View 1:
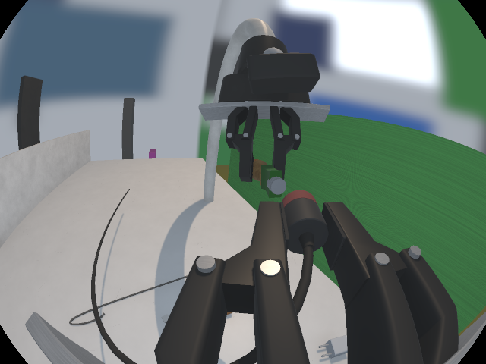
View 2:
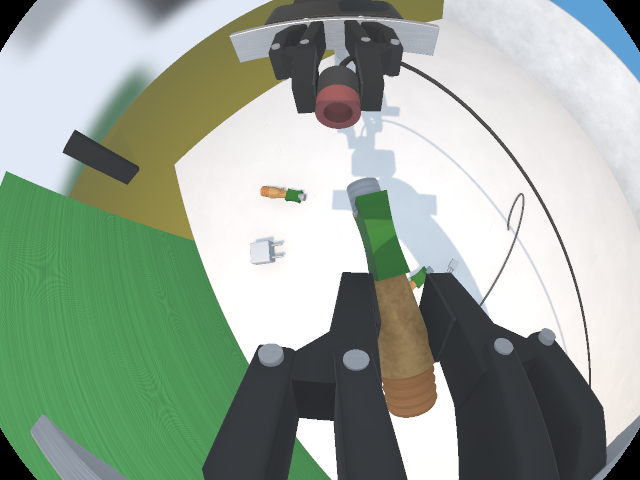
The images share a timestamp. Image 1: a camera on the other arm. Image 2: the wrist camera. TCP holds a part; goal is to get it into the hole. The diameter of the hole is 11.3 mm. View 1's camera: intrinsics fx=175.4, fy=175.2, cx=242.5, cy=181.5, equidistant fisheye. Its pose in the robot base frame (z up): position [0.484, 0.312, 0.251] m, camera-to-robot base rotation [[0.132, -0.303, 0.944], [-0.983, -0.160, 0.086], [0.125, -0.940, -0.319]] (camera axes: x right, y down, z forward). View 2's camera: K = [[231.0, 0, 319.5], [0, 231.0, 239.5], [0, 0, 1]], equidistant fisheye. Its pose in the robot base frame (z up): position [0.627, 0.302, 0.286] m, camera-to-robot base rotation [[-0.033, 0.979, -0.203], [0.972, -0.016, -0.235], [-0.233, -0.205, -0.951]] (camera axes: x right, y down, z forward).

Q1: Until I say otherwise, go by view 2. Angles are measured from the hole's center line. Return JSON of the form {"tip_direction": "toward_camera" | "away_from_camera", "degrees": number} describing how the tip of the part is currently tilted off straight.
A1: {"tip_direction": "toward_camera", "degrees": 9}
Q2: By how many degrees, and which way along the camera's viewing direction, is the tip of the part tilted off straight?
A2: 9° toward the camera
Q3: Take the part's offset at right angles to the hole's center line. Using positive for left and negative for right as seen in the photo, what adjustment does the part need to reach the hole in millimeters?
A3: +8.2 mm
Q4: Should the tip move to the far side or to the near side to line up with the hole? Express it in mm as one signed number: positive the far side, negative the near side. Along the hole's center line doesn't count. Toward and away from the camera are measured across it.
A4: -3.6
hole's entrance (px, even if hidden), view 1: [298, 206]
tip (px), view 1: [278, 186]
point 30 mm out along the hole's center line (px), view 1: [291, 183]
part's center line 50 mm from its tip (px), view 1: [261, 172]
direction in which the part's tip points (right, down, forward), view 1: [0.13, 0.24, -0.96]
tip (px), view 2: [361, 184]
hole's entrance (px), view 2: [338, 113]
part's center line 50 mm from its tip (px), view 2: [400, 332]
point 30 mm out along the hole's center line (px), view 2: [337, 176]
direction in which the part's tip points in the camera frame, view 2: [-0.23, -0.96, 0.16]
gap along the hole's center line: 31.1 mm
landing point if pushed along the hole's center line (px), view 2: [358, 119]
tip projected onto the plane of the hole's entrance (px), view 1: [281, 211]
